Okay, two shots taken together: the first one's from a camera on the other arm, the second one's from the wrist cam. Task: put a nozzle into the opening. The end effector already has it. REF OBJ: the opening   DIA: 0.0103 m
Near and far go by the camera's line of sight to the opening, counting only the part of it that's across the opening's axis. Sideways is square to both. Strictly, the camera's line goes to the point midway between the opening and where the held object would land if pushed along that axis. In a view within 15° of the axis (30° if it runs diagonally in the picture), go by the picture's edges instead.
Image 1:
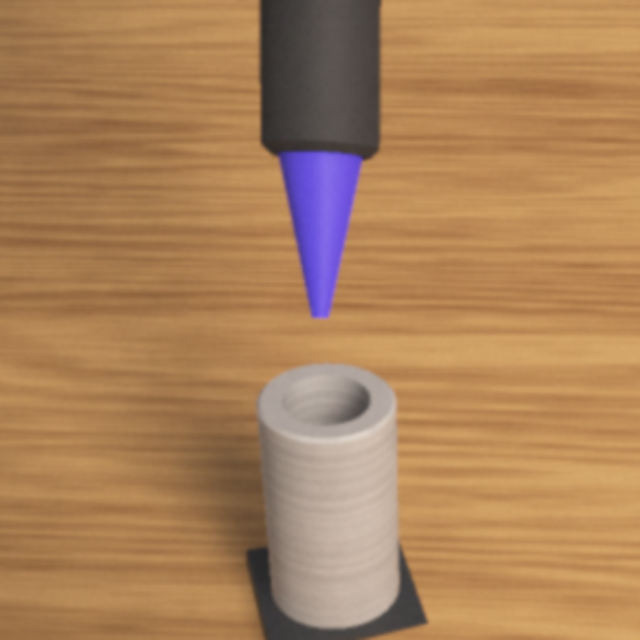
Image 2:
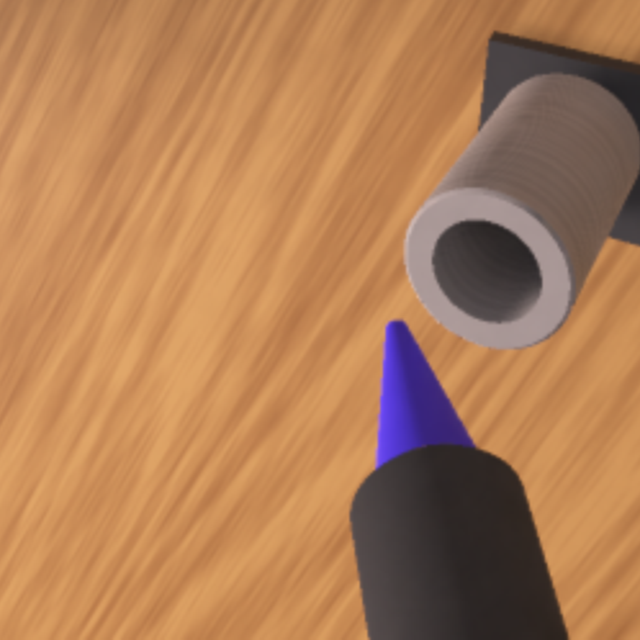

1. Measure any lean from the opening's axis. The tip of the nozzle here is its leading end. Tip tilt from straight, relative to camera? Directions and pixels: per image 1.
32° toward the camera.
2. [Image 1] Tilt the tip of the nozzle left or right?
Right
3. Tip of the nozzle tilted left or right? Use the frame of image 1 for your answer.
Left
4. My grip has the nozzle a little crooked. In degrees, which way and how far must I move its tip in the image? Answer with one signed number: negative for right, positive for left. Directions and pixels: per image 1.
-3°
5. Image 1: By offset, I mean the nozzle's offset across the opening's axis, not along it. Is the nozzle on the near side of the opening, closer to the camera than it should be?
Yes
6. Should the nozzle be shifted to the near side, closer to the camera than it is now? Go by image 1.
No
